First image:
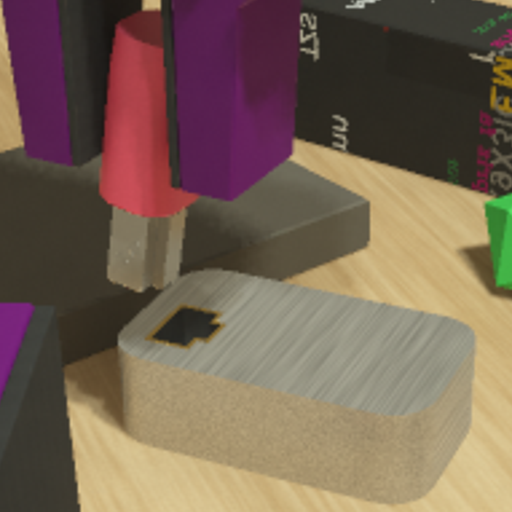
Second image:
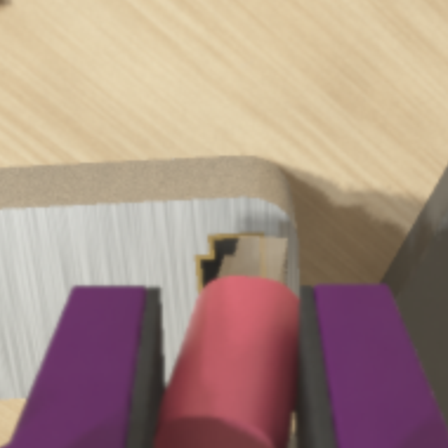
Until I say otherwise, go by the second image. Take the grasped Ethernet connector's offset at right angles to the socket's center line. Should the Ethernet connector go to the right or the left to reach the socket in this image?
The left
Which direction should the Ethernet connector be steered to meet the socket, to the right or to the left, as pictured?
It should be steered to the left.
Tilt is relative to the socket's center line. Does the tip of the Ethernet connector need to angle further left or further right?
Further left
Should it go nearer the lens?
No
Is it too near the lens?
Yes
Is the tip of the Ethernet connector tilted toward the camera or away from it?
toward
